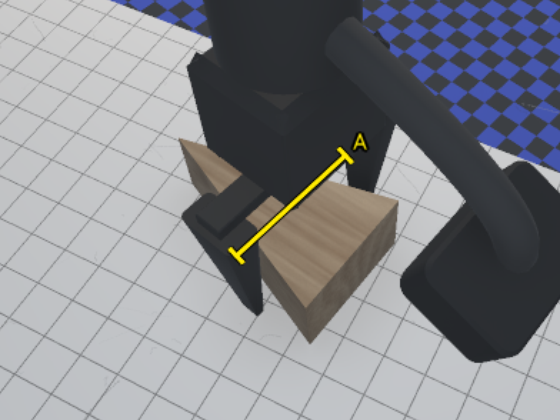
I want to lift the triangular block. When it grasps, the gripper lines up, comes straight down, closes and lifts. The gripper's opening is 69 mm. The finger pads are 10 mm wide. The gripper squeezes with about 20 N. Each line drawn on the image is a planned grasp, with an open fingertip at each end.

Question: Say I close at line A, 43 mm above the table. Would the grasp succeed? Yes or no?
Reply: No
